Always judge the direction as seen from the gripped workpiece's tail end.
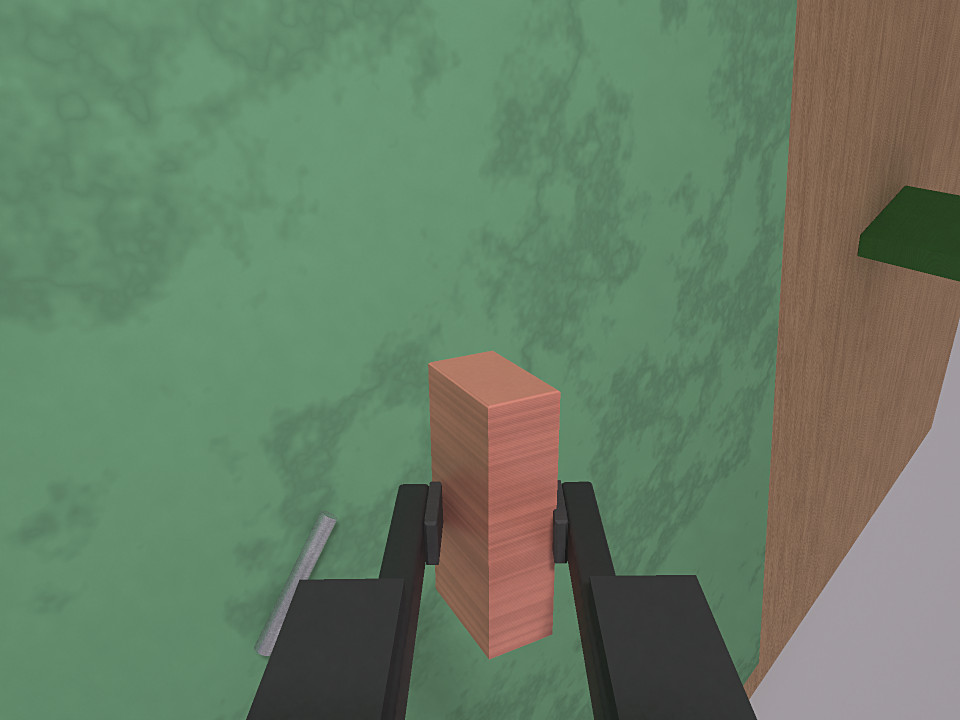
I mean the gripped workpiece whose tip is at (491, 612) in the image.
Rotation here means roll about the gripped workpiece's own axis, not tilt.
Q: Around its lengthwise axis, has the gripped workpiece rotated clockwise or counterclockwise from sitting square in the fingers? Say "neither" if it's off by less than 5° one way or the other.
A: counterclockwise
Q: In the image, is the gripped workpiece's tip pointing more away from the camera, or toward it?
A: away
